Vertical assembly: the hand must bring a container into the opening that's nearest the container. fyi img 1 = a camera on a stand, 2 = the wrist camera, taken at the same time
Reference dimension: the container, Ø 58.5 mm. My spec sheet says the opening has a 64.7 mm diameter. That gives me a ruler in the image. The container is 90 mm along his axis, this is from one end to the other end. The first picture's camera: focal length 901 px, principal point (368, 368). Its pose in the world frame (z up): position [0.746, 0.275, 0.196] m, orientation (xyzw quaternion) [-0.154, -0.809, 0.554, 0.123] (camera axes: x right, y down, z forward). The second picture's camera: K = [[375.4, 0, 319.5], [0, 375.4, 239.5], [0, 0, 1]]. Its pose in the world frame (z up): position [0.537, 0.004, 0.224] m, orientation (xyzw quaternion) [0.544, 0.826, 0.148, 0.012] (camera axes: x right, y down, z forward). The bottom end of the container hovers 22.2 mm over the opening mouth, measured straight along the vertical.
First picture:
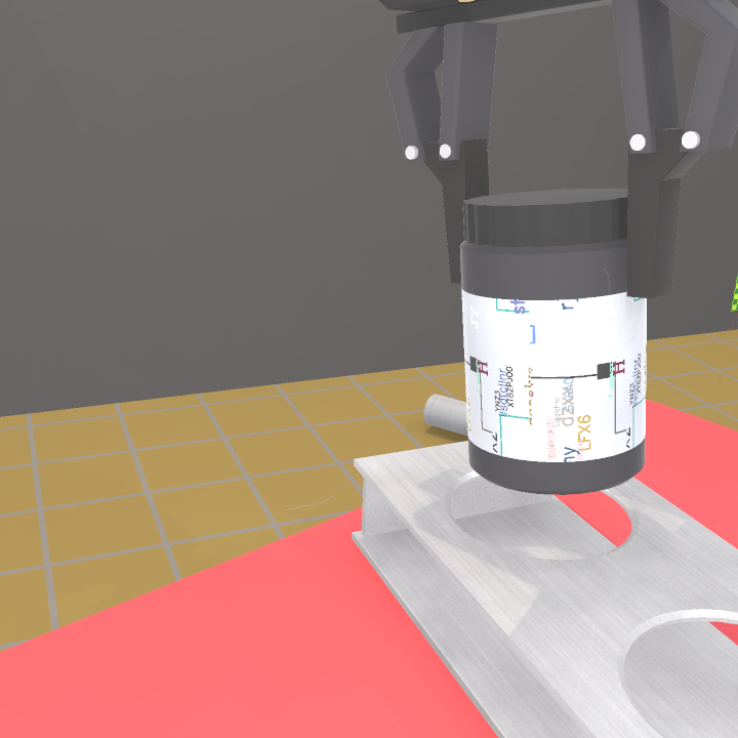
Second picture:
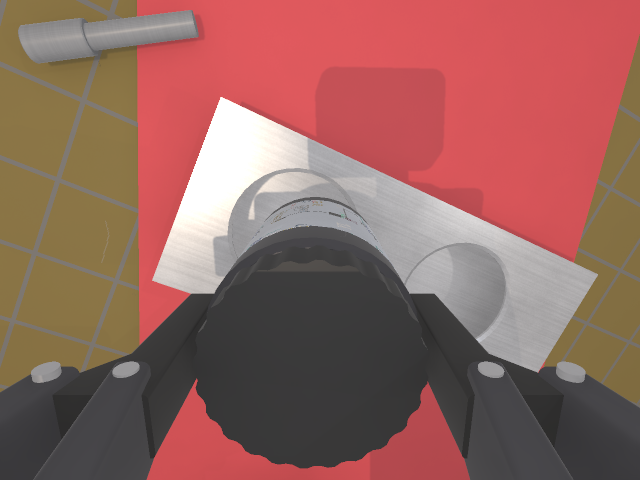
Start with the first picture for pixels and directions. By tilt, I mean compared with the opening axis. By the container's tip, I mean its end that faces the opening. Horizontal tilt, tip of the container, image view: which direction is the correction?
Left
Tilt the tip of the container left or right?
Left
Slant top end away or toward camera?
toward
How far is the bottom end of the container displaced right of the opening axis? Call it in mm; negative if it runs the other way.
3.5
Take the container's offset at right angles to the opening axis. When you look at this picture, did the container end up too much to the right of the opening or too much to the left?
right
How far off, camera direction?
8.7 mm too close to the camera.
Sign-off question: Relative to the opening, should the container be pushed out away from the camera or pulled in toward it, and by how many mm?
Out away from the camera, 8.7 mm
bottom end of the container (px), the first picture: (555, 463)
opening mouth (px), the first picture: (540, 506)
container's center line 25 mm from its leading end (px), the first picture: (554, 393)
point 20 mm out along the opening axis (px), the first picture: (545, 456)
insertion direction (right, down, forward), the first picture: [-0.03, 0.93, 0.36]
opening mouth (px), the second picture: (295, 235)
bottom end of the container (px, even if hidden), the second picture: (315, 258)
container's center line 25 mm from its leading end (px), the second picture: (314, 277)
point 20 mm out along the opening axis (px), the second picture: (299, 246)
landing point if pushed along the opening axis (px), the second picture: (309, 245)
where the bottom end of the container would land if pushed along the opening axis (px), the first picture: (548, 520)
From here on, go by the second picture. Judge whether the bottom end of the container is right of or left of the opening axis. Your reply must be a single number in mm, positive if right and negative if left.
5.0
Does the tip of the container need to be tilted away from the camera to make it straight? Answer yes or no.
no
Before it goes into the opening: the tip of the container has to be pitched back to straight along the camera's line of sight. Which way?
Toward the lens
